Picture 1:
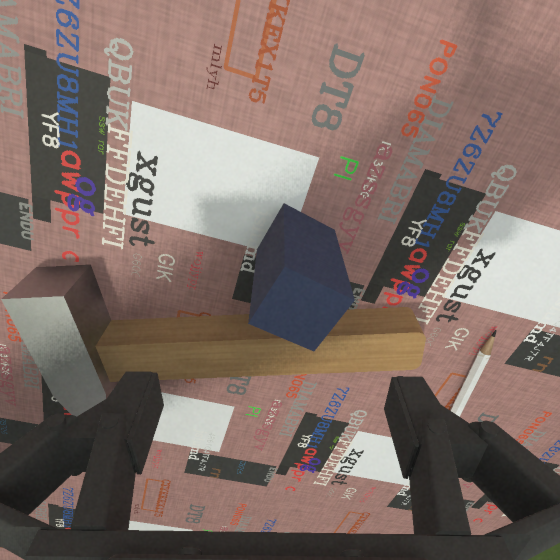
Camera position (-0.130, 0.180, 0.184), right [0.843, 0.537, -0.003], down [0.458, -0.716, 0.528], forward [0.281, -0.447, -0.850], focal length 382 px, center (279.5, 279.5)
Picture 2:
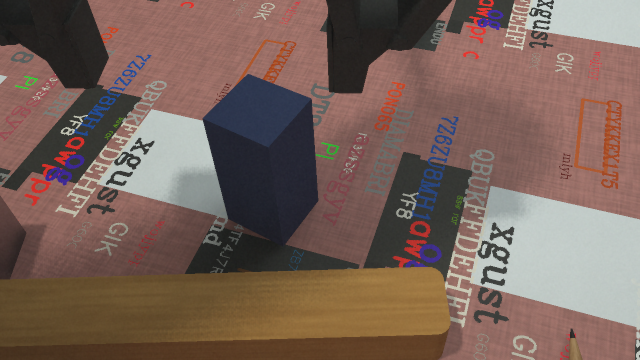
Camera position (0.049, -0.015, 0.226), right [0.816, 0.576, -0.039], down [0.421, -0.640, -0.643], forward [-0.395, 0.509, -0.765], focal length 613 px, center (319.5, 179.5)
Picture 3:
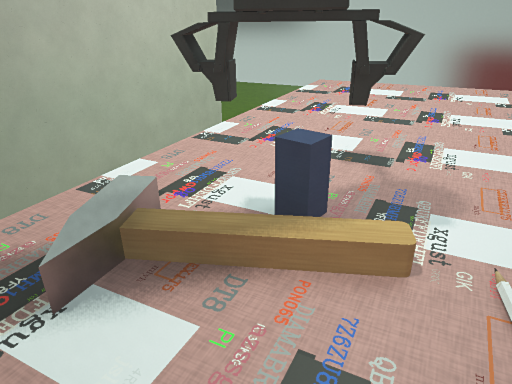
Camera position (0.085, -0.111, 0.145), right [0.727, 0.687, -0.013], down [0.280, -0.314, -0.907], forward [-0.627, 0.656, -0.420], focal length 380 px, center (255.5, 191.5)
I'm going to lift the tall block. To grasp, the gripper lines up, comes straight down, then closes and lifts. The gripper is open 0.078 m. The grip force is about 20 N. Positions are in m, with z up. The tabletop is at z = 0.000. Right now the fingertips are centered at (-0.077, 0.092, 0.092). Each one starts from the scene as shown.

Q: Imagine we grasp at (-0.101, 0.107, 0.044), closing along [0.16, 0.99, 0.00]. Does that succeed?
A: No

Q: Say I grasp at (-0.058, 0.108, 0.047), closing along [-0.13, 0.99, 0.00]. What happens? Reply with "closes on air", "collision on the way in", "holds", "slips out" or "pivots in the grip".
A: holds

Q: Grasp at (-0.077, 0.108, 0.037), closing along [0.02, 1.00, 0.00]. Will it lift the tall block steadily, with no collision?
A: Yes.

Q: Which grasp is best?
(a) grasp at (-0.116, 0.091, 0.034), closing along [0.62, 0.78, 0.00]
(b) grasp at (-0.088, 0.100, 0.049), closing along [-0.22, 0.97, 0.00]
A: (b)

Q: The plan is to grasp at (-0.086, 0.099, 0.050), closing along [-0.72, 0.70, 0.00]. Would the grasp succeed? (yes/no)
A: no

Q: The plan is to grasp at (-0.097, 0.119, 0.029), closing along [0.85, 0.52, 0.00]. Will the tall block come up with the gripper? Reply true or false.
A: false

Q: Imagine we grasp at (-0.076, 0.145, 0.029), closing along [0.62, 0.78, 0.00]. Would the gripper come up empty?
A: Yes.

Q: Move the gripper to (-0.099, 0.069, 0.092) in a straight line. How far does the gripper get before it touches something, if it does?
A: All the way

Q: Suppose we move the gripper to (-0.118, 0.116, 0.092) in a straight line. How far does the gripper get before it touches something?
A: All the way
